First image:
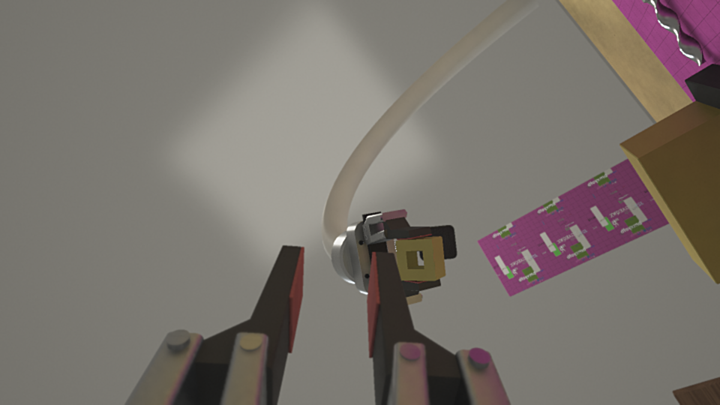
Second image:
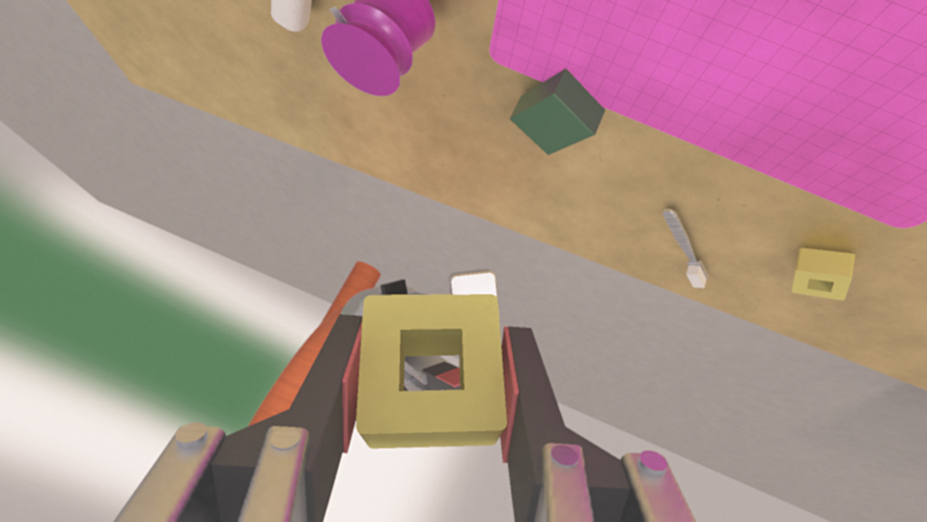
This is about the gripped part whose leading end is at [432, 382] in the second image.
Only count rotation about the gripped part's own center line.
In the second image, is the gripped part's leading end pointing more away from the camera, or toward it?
away
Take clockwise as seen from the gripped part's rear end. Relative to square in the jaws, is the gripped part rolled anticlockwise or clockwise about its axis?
anticlockwise
